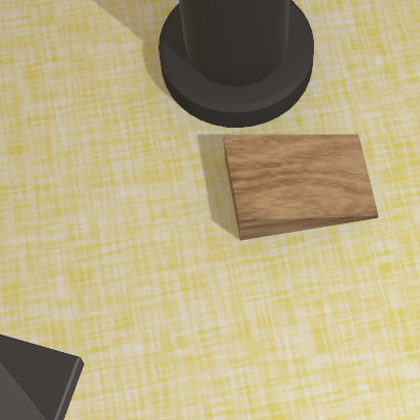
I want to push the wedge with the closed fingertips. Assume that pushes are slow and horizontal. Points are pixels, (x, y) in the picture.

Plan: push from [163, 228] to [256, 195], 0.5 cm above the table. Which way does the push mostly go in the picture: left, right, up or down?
right

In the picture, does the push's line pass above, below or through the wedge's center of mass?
Through it

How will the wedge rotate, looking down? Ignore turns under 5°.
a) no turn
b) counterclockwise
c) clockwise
a
